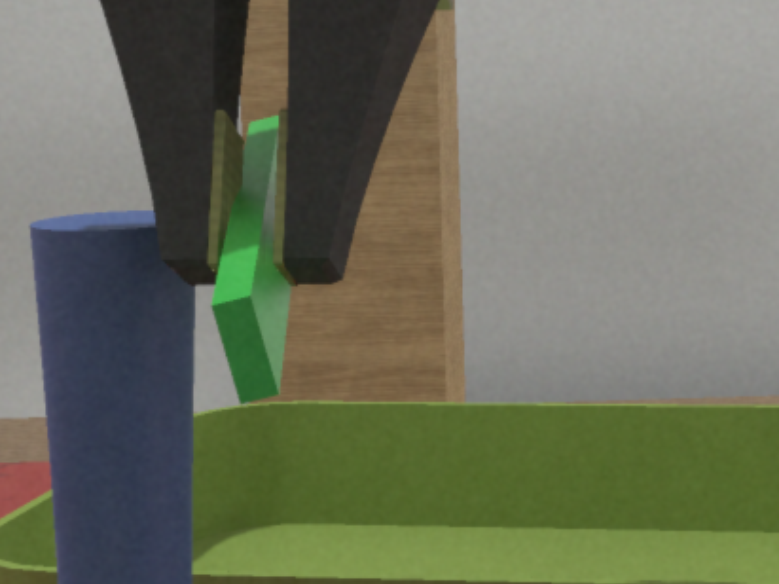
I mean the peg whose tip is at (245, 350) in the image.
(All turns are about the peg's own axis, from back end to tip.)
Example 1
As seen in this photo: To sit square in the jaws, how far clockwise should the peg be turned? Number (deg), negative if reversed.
12

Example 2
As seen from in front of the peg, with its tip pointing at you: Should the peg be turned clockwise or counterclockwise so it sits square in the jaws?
clockwise

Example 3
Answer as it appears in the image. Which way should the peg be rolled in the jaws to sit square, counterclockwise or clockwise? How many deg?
12 degrees clockwise
